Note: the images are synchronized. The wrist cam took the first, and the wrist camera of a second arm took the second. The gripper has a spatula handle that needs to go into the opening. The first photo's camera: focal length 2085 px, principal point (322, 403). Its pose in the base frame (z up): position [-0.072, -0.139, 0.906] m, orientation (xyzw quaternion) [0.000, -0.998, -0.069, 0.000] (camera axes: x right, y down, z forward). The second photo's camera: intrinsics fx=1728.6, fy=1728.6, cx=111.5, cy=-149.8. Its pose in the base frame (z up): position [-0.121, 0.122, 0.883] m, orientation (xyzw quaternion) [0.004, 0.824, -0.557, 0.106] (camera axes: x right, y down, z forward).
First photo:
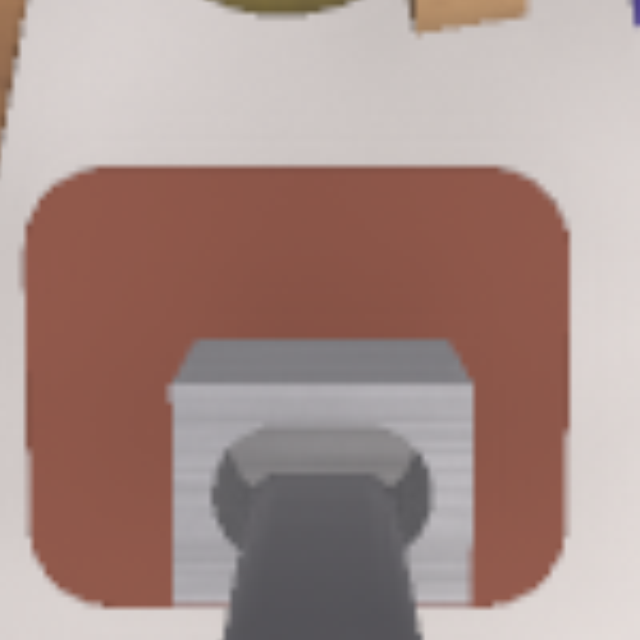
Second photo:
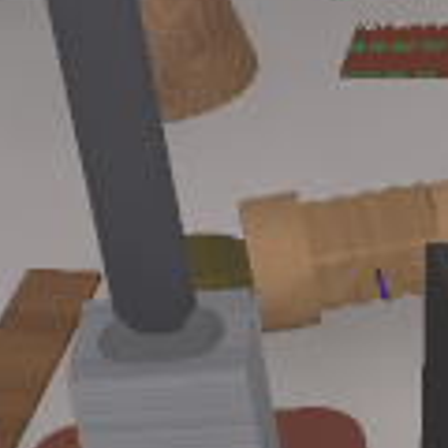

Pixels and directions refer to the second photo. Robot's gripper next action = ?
It's lined up and straight, so slide it straight in.
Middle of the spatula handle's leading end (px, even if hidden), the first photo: (322, 498)
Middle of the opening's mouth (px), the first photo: (322, 495)
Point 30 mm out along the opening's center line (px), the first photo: (322, 563)
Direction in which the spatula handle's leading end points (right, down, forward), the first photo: [0.00, -0.14, 0.99]
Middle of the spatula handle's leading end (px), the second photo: (159, 326)
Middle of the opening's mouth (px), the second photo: (161, 334)
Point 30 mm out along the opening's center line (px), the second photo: (128, 175)
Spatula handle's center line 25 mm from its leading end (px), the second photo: (132, 193)
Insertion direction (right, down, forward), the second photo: [0.18, 0.92, 0.36]
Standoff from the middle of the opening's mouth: 0.002 m
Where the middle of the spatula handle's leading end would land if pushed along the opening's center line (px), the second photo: (161, 334)
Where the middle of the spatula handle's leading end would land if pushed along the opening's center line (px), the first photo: (322, 495)
